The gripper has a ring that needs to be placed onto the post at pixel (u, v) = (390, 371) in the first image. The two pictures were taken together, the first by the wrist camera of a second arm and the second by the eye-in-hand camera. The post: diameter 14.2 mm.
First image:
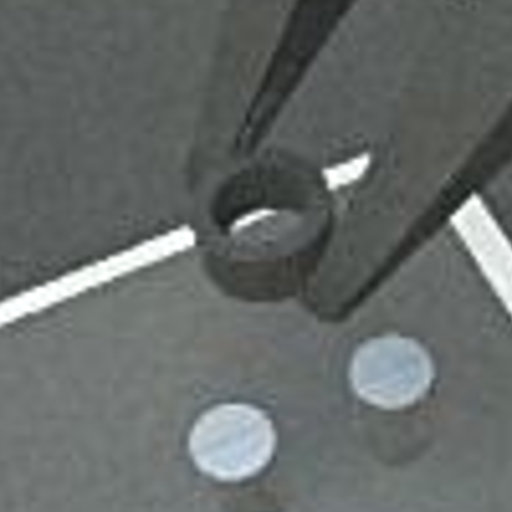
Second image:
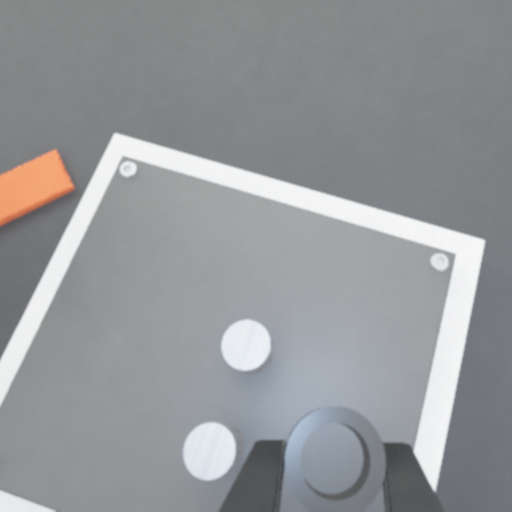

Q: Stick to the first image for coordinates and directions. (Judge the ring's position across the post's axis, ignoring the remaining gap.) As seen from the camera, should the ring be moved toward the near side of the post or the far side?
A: near
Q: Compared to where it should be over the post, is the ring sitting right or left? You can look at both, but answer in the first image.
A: left
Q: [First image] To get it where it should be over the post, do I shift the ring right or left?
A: right
